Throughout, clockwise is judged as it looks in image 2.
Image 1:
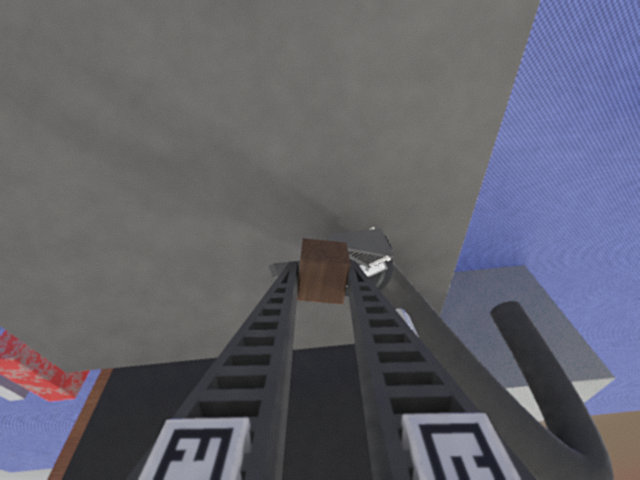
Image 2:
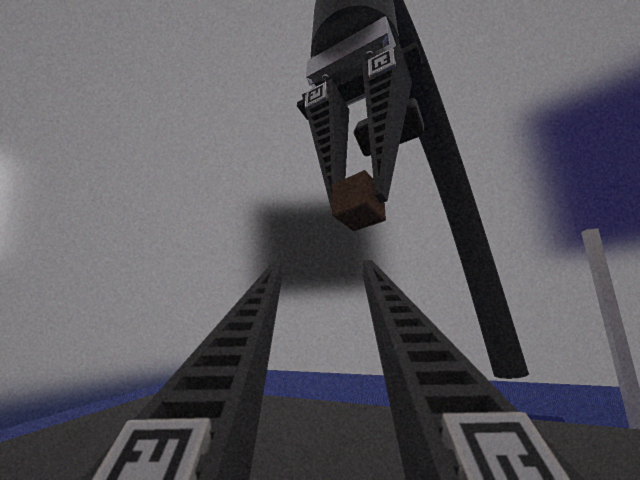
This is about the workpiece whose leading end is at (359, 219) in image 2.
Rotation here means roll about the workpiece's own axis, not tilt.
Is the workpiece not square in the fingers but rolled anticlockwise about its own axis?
yes
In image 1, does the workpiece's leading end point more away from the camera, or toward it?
away
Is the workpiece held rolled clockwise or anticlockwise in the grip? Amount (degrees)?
anticlockwise, 7.8°
